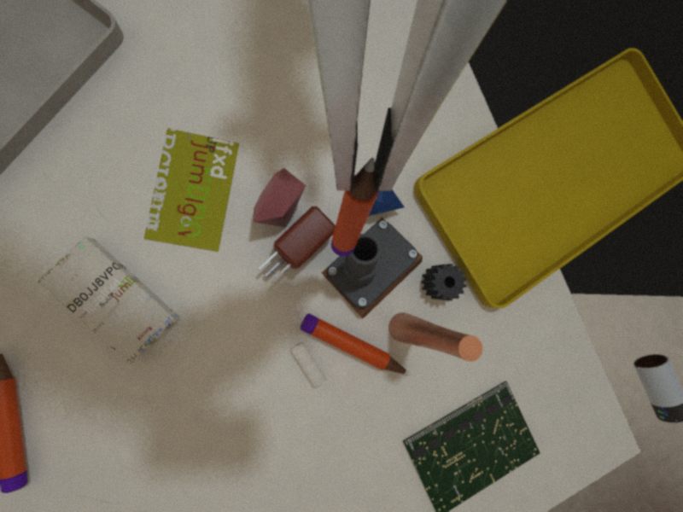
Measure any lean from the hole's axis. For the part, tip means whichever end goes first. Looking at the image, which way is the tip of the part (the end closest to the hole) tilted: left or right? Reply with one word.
left

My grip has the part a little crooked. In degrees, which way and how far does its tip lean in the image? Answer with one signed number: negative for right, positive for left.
5°

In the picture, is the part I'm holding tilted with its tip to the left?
Yes

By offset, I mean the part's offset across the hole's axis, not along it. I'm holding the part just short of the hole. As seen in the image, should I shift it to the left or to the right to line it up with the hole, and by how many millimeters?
To the right, 13.6 mm

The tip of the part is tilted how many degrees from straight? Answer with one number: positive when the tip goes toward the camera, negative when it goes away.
+5°

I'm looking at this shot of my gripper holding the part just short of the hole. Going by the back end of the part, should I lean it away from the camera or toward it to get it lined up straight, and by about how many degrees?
Toward the camera, 5°
